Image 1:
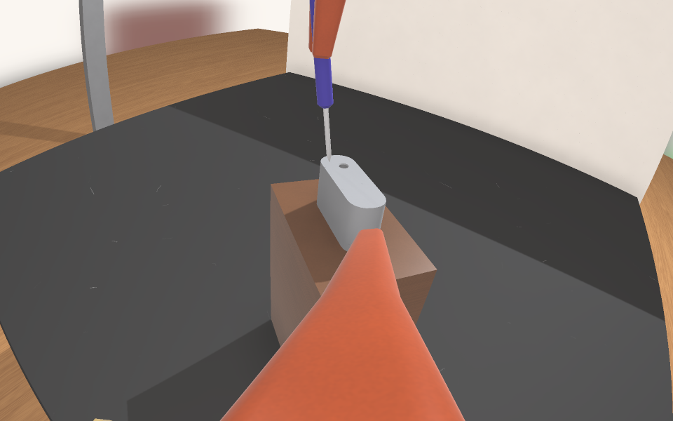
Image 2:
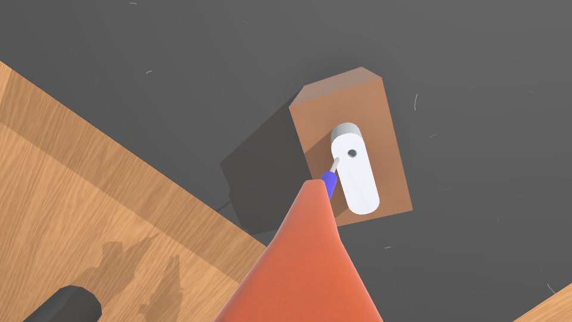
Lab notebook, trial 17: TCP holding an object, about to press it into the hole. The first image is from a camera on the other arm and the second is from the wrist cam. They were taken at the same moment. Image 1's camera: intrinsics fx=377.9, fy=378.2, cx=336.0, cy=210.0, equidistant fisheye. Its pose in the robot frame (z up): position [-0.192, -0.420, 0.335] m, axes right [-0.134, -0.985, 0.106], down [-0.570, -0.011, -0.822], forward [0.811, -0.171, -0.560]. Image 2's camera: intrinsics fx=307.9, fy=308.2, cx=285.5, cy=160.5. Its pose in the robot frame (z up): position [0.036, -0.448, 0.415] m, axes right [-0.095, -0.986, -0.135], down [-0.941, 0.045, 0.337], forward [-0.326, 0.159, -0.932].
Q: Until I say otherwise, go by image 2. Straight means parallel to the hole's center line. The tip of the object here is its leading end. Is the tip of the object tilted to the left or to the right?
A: The tip is tilted to the right.
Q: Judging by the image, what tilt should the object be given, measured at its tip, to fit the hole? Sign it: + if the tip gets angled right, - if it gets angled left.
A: -9.1°
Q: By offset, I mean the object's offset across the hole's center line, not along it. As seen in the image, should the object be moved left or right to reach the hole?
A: Right
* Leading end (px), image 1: x=329, y=161
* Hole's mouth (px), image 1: x=343, y=165
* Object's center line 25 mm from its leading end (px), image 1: x=326, y=116
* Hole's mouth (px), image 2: x=351, y=154
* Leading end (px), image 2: x=338, y=157
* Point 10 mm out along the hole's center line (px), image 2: x=353, y=159
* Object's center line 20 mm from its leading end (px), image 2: x=332, y=169
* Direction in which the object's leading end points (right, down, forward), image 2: [0.29, -0.33, 0.90]
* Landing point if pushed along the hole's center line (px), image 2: x=338, y=155
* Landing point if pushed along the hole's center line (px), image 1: x=329, y=165
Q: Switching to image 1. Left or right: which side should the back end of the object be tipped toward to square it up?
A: Right
